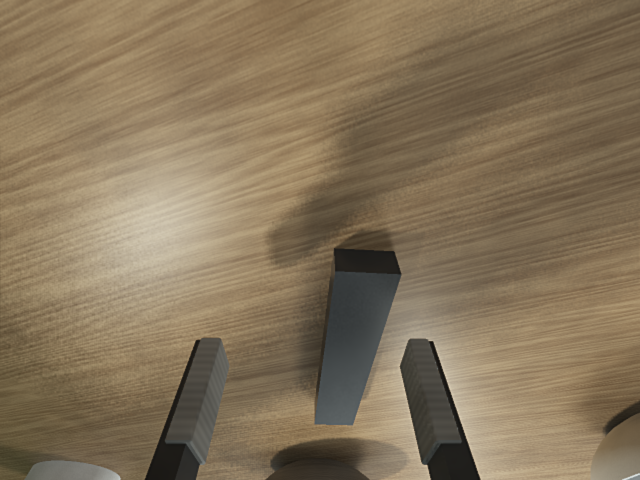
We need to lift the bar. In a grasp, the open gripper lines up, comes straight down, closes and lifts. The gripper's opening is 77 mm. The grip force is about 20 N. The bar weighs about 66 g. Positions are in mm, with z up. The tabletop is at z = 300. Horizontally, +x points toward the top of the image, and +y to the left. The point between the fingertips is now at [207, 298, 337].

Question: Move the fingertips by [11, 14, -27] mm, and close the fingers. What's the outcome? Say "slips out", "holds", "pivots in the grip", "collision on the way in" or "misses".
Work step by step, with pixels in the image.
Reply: Open fingertips: [206, 288] and [366, 290]
Their height above the table: 11 mm
Way in: a finger hits the bar at [387, 282].
Answer: collision on the way in

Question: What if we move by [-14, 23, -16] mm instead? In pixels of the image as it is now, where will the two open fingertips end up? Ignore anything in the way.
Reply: [192, 339] and [345, 340]

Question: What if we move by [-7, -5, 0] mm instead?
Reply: [239, 361] and [411, 362]

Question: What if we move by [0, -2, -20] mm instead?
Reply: [239, 315] and [398, 316]

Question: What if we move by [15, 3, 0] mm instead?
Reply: [212, 330] and [403, 331]

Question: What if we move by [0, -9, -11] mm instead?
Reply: [252, 330] and [418, 331]

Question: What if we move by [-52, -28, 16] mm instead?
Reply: [295, 439] and [449, 439]
